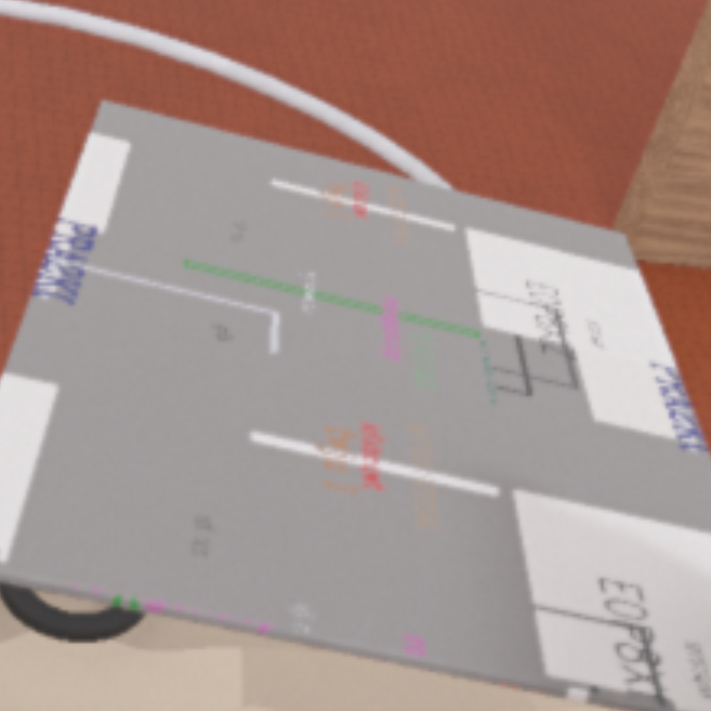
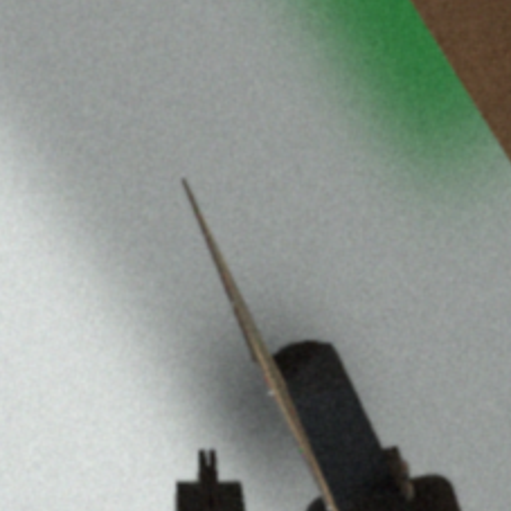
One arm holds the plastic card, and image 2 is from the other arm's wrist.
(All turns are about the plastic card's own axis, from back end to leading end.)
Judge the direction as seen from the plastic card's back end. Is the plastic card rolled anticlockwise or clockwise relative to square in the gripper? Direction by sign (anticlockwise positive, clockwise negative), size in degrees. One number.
-14
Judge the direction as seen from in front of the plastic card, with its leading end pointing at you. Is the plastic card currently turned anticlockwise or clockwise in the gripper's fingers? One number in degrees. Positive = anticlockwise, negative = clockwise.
+14
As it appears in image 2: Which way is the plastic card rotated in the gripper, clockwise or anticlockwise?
Anticlockwise
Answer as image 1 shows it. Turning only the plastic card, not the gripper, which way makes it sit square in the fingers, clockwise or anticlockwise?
Anticlockwise
